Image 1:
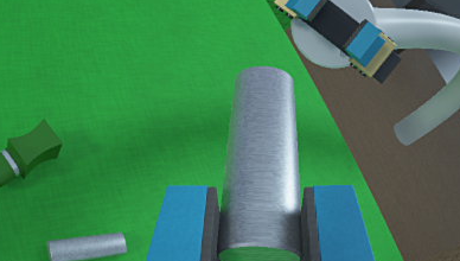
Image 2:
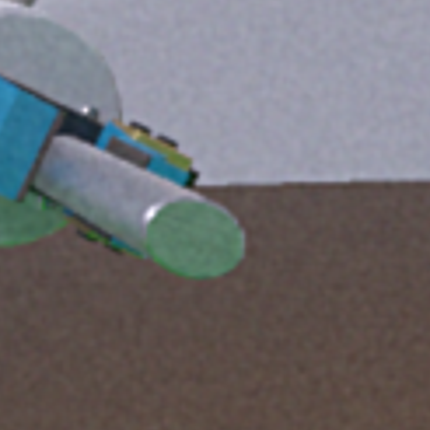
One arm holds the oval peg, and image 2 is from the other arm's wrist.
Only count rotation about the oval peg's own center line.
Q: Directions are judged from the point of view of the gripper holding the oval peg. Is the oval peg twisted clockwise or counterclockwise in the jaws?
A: clockwise
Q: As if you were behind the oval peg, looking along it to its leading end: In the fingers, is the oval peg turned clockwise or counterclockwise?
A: clockwise
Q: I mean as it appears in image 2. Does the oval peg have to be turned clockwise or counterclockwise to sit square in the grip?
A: clockwise
